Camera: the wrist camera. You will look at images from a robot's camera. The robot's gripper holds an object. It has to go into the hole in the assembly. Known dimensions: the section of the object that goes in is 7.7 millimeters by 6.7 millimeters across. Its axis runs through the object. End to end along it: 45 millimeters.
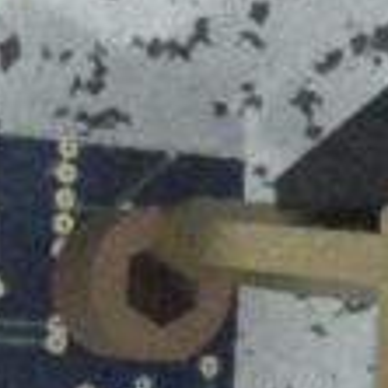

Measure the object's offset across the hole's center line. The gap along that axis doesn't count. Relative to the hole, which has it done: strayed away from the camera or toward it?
away

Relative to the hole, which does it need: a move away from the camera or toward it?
toward

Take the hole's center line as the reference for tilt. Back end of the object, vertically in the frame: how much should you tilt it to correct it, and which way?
4.4°, up

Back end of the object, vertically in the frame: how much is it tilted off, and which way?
4.4°, down

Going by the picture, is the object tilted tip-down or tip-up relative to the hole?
tip-up

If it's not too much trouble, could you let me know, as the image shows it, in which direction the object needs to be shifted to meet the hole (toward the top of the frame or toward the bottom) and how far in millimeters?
Toward the bottom of the frame, 4.2 mm

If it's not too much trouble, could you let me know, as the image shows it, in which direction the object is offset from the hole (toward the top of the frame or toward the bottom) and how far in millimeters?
Toward the top of the frame, 4.2 mm

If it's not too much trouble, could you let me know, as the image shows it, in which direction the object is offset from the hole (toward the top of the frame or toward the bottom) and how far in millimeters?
Toward the top of the frame, 4.2 mm
